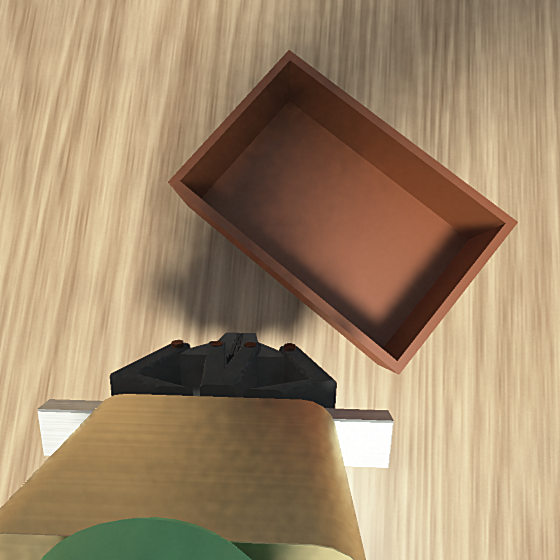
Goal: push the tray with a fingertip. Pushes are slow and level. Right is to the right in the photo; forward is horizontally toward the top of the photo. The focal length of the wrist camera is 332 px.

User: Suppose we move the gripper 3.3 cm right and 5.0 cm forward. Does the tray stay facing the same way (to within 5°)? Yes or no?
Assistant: Yes

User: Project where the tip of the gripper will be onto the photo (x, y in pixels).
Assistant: (312, 245)

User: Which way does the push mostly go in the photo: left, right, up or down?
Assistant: up

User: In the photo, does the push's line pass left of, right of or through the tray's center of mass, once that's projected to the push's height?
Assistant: Through it

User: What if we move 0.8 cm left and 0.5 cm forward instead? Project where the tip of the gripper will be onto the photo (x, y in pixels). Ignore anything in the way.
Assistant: (224, 344)

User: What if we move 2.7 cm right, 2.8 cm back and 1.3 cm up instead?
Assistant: (304, 431)

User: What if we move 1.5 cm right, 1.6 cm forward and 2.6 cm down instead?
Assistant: (276, 318)
